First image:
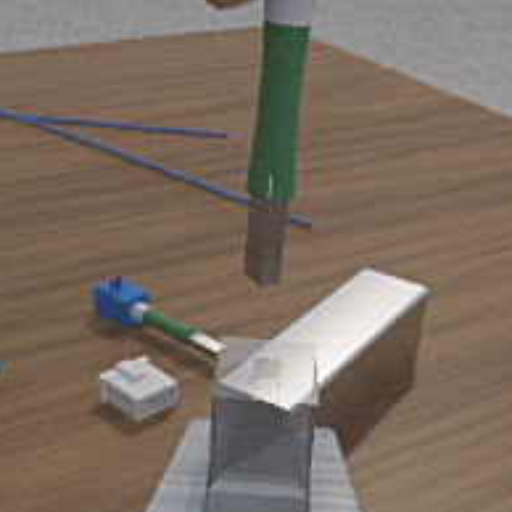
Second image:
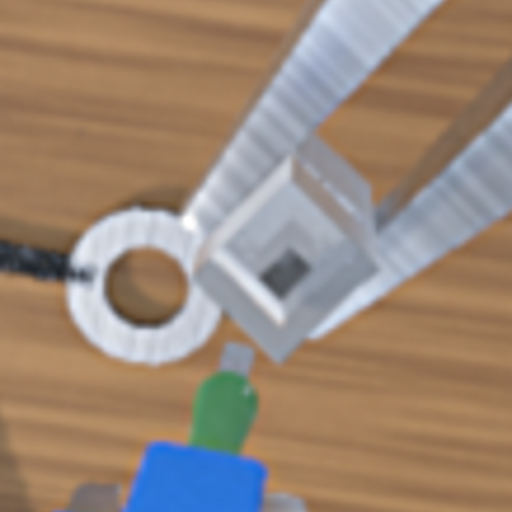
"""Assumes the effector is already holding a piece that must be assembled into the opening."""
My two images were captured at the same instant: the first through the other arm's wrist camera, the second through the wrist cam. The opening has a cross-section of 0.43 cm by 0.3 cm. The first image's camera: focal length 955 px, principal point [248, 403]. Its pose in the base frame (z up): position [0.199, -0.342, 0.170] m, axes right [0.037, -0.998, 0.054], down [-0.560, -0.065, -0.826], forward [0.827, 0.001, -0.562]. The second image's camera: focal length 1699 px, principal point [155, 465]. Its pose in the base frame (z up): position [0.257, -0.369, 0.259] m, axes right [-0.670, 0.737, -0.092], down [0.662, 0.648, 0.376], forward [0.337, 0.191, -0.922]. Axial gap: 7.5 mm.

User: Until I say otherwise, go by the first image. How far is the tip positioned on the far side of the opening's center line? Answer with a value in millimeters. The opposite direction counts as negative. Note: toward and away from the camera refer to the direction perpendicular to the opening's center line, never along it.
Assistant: 7.0

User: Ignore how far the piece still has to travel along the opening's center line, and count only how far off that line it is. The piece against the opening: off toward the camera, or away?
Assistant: away

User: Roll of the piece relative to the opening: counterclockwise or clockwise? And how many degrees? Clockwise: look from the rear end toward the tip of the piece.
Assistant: counterclockwise, 34°

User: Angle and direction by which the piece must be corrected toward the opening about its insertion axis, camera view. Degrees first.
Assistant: 34° clockwise

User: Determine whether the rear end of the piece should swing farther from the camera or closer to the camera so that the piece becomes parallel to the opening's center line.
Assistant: closer

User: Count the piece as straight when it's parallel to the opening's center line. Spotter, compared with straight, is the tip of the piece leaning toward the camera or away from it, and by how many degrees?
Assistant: Toward the camera, 2°

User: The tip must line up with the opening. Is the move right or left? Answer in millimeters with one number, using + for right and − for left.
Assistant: 1.4

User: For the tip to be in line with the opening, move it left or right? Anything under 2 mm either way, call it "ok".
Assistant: ok

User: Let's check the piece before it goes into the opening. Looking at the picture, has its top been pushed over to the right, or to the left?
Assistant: Right

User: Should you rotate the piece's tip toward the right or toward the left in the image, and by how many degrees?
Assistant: Toward the right, 2°
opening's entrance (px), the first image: [266, 368]
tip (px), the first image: [261, 278]
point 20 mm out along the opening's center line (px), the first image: [279, 197]
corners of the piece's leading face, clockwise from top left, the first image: [243, 273], [261, 269], [279, 283], [260, 287]
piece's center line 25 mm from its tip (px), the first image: [284, 45]
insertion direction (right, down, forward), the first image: [-0.05, 0.82, 0.57]
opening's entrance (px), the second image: [284, 273]
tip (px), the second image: [237, 364]
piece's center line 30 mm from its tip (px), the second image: [199, 503]
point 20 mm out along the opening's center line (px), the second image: [280, 343]
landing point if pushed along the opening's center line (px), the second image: [240, 338]
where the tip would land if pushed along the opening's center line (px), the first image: [257, 336]

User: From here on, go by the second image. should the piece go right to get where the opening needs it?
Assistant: yes

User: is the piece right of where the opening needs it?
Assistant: no
